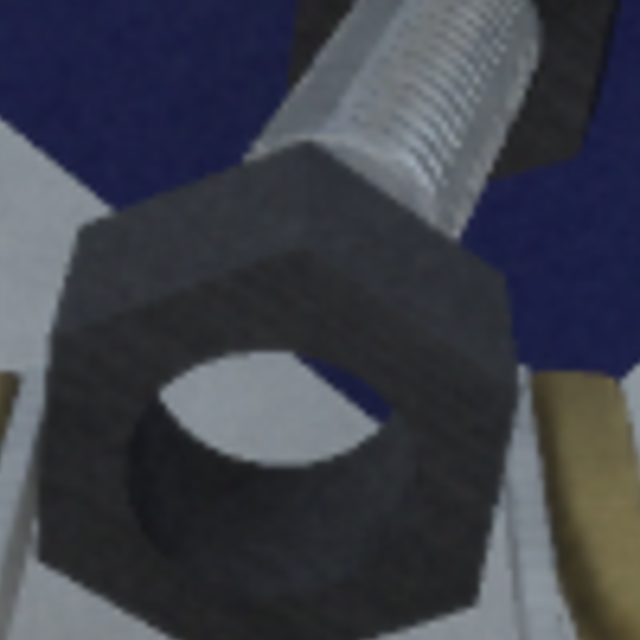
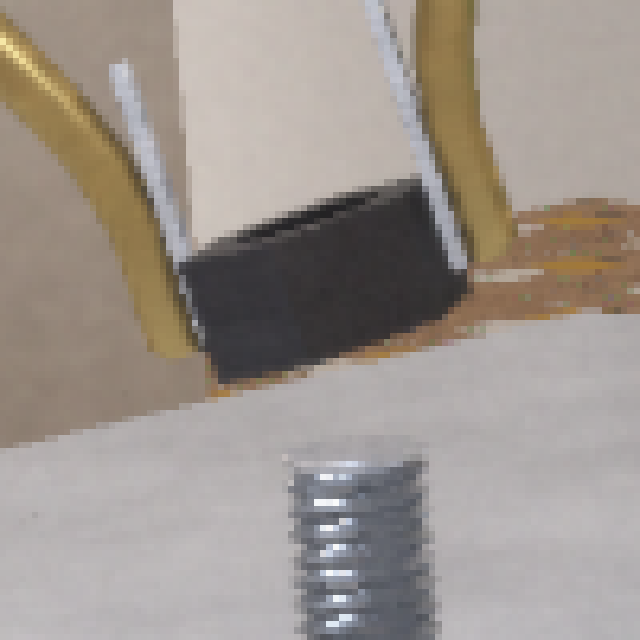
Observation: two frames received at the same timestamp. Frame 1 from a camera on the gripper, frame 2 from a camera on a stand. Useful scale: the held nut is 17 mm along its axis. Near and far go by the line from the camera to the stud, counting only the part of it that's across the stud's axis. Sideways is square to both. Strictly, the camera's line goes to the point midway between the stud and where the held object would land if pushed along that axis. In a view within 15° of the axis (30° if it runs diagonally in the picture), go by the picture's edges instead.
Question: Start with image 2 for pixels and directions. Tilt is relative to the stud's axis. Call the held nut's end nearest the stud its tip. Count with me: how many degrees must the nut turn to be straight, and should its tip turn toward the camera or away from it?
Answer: 3 degrees, away from the camera.
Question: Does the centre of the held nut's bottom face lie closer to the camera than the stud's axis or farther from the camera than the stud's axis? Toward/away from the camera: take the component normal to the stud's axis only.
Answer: farther
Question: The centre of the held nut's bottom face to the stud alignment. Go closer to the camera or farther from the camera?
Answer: closer
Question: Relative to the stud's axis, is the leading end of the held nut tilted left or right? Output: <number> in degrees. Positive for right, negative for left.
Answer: 14
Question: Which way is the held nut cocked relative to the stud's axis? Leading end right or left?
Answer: right
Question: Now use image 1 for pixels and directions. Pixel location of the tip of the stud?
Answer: (327, 242)
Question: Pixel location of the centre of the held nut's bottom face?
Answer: (280, 354)
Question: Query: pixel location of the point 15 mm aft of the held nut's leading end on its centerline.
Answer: (272, 462)
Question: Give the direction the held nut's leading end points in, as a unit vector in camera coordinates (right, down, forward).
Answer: [0.00, -0.52, 0.85]
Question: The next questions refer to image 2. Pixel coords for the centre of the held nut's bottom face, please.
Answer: (347, 338)
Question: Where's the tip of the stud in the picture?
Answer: (353, 448)
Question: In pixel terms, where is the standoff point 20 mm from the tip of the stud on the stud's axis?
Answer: (340, 300)
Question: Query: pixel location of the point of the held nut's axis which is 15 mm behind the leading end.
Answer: (311, 232)
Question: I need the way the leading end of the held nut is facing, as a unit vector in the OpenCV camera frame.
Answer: [0.32, 0.94, 0.09]
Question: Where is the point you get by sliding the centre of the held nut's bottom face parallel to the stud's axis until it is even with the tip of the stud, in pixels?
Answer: (356, 444)
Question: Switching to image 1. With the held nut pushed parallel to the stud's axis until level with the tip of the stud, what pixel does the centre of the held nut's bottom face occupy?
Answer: (327, 270)
